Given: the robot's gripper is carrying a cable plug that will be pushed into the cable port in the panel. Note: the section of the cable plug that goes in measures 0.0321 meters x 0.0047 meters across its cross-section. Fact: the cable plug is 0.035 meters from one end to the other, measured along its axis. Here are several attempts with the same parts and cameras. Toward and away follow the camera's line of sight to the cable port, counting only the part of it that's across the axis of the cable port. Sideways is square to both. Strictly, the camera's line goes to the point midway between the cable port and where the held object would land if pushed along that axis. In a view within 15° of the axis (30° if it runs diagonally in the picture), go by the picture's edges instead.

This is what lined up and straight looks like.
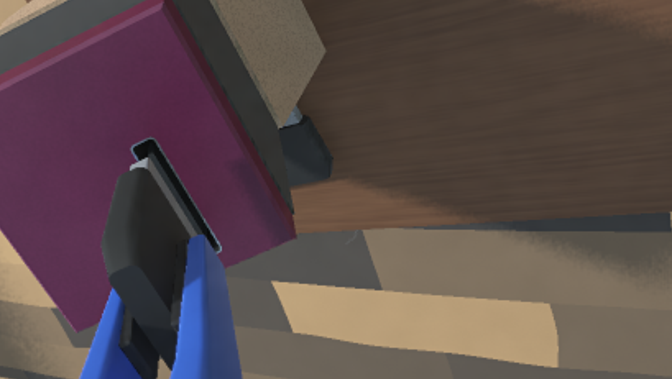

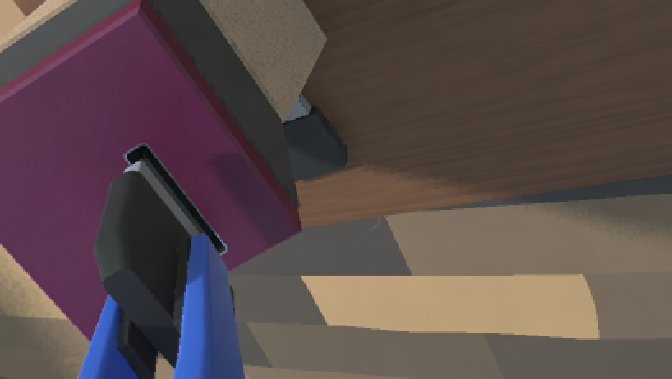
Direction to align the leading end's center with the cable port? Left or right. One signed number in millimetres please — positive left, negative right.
0
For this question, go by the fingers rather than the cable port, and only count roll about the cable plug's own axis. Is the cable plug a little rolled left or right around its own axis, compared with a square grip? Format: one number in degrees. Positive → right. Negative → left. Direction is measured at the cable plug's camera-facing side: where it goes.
-6
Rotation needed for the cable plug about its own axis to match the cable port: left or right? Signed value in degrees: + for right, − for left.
0
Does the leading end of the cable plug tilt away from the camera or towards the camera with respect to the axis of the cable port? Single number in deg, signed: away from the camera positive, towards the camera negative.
0
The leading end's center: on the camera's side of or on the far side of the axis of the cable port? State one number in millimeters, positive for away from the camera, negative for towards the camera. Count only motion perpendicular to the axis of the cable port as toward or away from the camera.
0
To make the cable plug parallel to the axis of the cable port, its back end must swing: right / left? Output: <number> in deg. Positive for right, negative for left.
0
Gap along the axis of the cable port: 6 mm

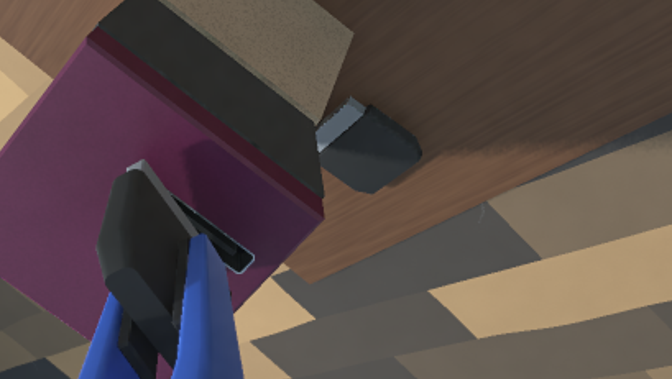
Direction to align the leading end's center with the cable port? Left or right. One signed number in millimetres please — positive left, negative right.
-3
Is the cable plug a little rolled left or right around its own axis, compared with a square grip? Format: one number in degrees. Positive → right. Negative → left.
-4
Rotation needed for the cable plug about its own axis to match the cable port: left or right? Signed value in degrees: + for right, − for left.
-21
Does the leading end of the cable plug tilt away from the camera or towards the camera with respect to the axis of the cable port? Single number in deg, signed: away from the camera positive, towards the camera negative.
-4
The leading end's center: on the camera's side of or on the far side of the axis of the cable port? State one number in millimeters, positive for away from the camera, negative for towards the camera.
-1
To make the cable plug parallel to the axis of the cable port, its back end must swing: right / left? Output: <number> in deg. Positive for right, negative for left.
-6
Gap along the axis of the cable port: 2 mm

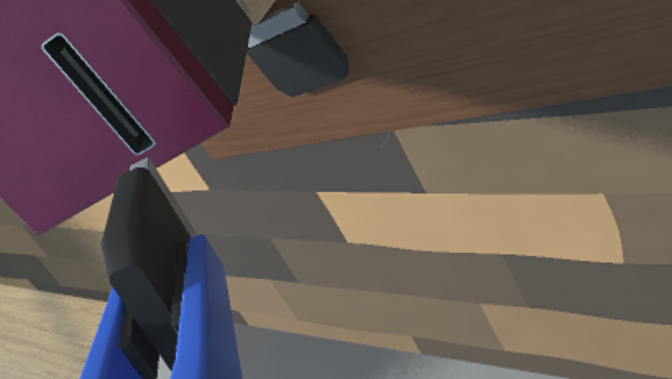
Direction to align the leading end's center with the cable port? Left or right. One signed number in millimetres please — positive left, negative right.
25
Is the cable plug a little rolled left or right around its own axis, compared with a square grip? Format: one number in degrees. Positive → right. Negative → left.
0
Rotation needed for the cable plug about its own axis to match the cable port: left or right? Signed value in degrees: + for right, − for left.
-9
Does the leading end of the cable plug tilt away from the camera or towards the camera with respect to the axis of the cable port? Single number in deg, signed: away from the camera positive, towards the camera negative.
8
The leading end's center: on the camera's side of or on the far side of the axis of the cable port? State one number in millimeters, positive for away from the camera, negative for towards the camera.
14
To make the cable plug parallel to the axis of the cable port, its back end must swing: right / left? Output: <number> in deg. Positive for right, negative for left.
-4
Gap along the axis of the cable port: 13 mm

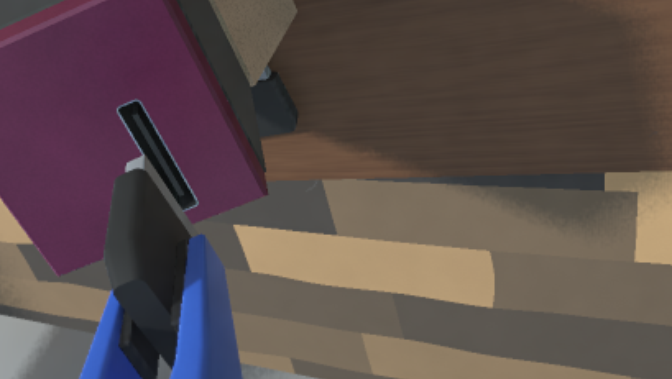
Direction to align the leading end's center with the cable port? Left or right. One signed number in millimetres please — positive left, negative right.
4
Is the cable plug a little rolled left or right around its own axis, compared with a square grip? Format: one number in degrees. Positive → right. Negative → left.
0
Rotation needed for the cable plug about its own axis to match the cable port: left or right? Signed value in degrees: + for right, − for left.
3
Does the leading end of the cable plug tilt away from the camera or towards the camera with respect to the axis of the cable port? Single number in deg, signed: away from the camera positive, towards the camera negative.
0
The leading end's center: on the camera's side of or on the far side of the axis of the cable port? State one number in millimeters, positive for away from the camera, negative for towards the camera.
1
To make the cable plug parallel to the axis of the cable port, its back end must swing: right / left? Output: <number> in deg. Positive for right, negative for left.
0
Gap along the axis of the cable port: 20 mm

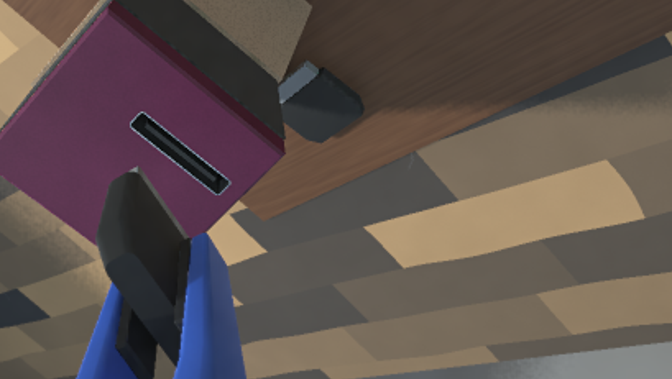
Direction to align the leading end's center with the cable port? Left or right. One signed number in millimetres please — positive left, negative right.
1
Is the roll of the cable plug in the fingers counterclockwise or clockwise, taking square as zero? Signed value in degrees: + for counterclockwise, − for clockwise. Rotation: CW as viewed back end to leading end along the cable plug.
4
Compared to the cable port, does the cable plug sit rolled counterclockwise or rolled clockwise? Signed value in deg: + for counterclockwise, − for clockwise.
-17
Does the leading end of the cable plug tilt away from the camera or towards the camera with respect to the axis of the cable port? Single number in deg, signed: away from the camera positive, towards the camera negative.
6
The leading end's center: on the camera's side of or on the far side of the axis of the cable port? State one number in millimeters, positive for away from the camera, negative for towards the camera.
-5
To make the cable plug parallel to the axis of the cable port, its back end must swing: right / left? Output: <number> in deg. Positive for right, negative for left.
-3
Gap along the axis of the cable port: 47 mm

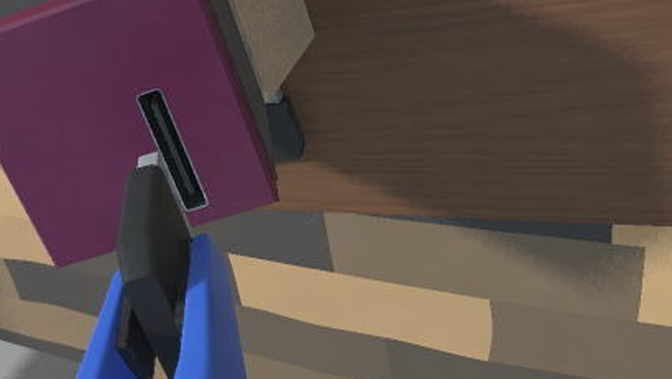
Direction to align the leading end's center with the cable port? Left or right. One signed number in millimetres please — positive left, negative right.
1
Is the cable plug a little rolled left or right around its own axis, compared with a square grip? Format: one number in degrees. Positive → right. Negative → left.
10
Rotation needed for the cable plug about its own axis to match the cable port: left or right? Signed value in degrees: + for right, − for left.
-2
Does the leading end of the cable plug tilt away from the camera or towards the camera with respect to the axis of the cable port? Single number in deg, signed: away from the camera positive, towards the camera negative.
-4
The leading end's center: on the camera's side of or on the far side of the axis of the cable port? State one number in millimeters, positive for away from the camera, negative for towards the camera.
4
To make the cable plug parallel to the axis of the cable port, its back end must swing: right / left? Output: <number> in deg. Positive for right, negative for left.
-1
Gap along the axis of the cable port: 19 mm

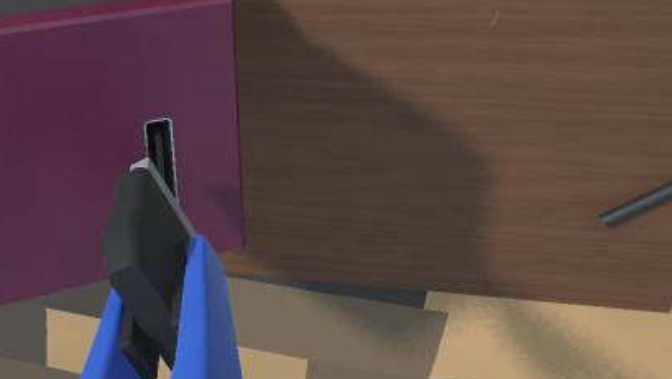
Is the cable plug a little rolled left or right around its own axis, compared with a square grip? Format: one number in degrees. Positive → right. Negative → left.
0
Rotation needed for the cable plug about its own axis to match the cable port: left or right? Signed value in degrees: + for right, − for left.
24
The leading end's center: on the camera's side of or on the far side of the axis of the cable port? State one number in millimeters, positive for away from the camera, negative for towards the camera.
2
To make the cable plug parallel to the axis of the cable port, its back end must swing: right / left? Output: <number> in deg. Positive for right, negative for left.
17
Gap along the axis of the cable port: 11 mm
